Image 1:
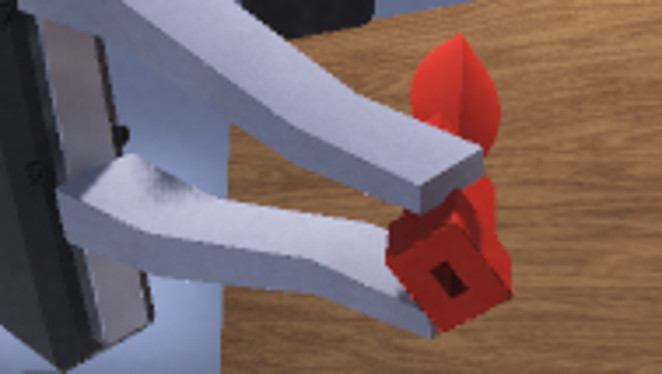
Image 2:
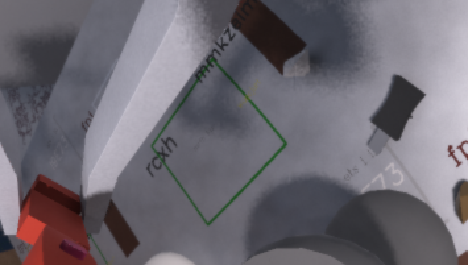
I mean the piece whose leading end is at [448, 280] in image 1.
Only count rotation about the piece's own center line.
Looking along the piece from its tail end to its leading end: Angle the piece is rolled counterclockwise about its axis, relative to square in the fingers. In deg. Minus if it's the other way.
-30

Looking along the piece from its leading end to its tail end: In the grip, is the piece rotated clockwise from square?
No

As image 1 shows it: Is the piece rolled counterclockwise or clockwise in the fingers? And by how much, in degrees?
Counterclockwise, 30°

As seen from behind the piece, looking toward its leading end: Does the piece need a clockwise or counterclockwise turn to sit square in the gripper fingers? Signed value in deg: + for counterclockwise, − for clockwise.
+30
